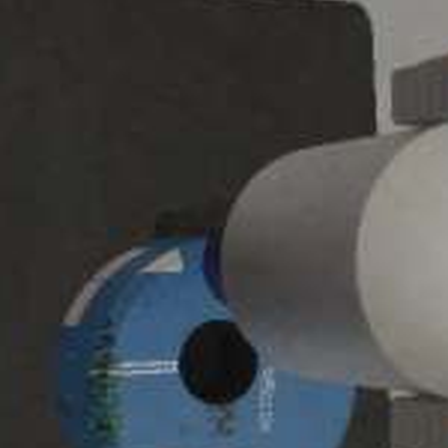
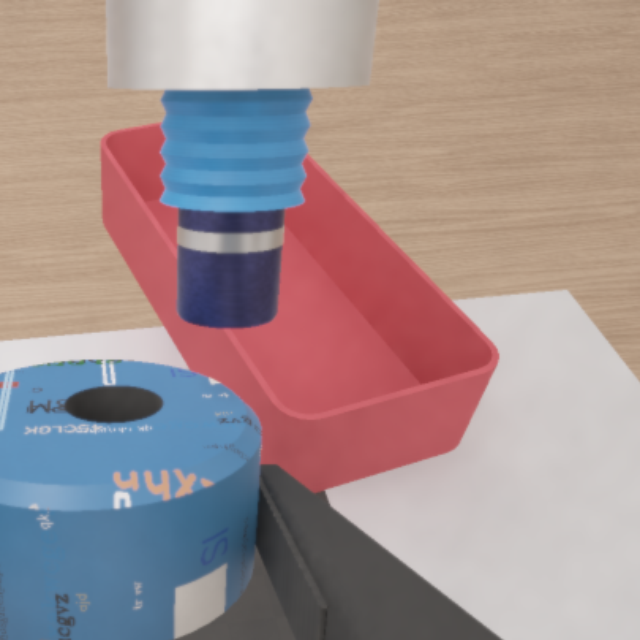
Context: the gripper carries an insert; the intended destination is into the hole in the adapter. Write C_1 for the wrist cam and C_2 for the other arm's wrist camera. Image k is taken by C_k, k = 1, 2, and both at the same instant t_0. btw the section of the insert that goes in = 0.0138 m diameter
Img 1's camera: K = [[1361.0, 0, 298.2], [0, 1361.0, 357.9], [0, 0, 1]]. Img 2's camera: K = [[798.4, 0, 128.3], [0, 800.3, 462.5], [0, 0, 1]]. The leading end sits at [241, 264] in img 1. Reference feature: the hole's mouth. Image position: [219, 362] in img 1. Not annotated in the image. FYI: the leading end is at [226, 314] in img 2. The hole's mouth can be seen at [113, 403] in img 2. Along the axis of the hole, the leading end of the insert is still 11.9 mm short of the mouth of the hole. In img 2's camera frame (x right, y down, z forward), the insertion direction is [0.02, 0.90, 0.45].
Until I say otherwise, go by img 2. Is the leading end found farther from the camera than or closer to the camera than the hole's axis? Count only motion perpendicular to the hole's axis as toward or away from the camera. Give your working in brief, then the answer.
Img 2: leading end at [226, 314], hole at [113, 403]
Img 1: leading end at [241, 264], hole at [219, 362]
Let g be the gap along the axis, d the offset away from img 2's camera, and s the offset to the right in img 2
s ≈ 15.6 mm
In img 2 it looks 11.6 mm out along the axis: 0.93 g + 0.38 d - 0.03 s = 11.6
In img 1 it looks 0.9 mm out along the axis: 0.4 g - 0.91 d - 0.09 s = 0.9
Solving: g = 11.9 mm, d = 2.7 mm
Final answer: farther

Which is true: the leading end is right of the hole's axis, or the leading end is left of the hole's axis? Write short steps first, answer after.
Leading end at [226, 314], hole at [113, 403]
Gap along the axis ≈ 11.9 mm
Pushed straight in, it lands at [223, 396]
Its miss has a component of 110.0 px right
Scale that way ≈ 7.03 px/mm
Offset = 110.0 / 7.03 = 15.6 mm
Final answer: right

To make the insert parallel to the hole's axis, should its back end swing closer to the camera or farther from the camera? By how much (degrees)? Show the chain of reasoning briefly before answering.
If it were straight, the insert would be seen about 74° from end-on
It's seen about 74° from end-on
Its back end leans 74 - 74 = 0°
Final answer: 0°
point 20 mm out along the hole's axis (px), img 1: [271, 371]
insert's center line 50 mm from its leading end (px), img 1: [410, 262]
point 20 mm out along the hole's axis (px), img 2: [109, 260]
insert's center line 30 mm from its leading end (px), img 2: [237, 70]
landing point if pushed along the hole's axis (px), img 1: [211, 264]
